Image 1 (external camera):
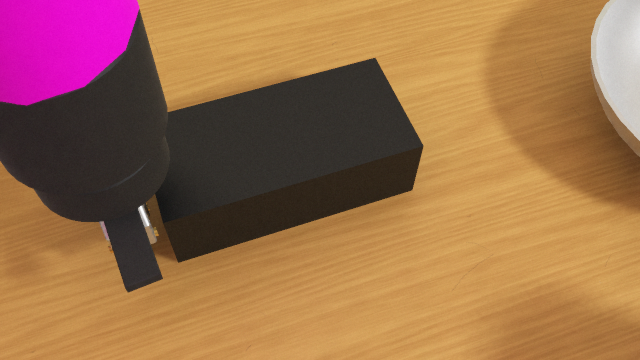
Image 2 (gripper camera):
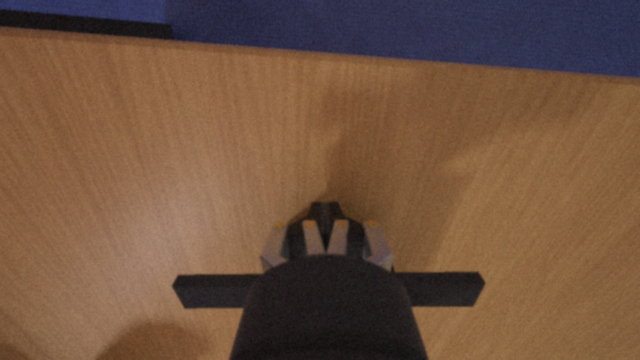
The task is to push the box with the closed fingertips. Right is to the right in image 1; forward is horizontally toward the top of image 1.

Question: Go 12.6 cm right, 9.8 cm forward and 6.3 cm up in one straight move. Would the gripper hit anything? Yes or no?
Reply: Yes
